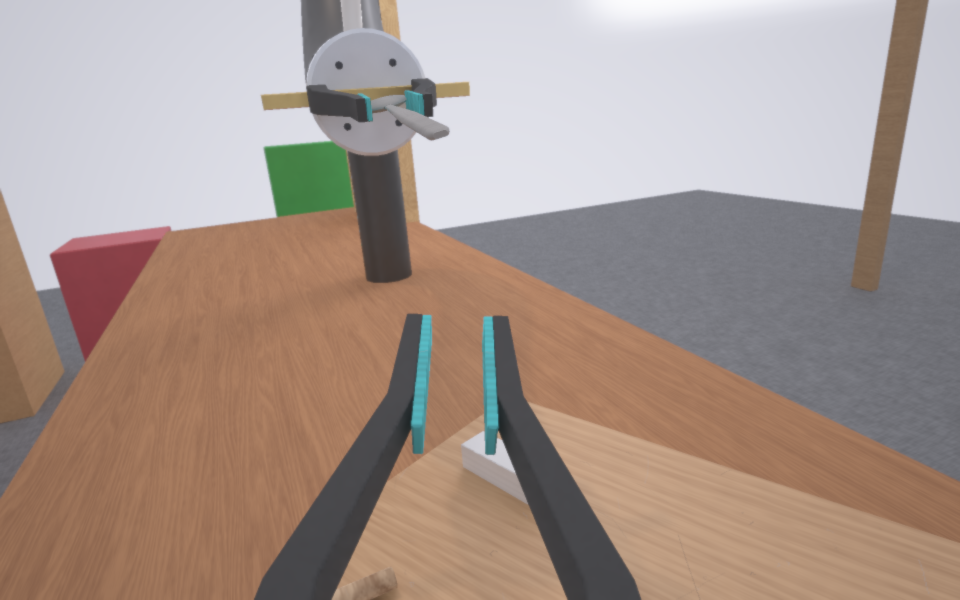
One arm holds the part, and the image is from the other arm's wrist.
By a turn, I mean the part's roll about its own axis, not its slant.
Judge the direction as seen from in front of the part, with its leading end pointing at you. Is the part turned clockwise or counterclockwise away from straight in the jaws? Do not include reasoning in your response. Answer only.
Counterclockwise

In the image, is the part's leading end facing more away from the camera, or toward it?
Toward

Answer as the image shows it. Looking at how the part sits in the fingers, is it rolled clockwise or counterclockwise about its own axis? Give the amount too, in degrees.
Counterclockwise, 11.5°

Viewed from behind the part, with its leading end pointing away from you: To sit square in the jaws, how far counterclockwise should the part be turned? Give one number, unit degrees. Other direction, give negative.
11.5
